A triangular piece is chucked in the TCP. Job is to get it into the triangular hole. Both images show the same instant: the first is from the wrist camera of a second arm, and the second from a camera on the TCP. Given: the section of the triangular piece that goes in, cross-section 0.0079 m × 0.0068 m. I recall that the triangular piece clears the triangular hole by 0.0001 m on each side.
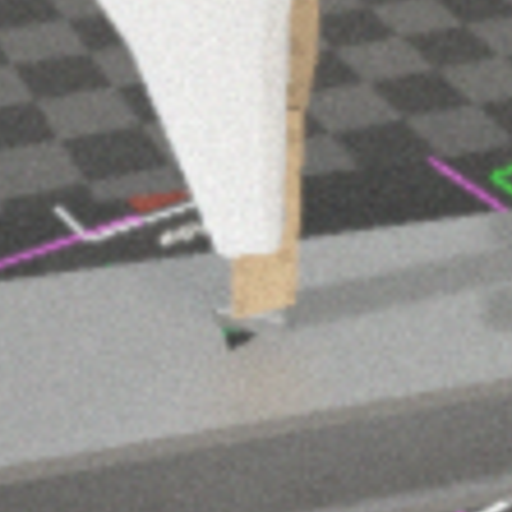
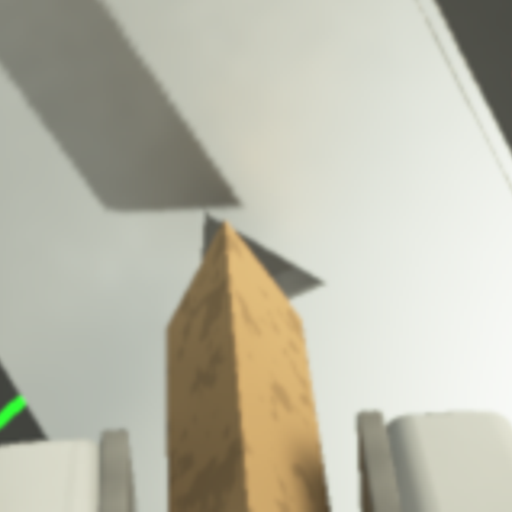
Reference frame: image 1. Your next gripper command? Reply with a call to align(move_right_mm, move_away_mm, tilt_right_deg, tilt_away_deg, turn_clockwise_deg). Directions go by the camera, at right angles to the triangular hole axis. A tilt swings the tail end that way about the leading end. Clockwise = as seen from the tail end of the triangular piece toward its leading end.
align(-1.9, -0.4, 0, 1, -22)
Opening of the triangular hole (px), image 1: (241, 326)
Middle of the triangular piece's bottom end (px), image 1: (257, 302)
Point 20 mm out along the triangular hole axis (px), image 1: (240, 179)
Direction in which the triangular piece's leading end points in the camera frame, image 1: [-0.06, 0.75, 0.66]
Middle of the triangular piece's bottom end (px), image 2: (230, 285)
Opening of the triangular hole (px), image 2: (240, 278)
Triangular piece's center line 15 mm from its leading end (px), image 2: (245, 473)
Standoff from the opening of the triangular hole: 3 mm
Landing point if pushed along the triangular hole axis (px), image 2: (228, 252)
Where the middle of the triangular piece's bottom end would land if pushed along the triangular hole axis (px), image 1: (256, 324)
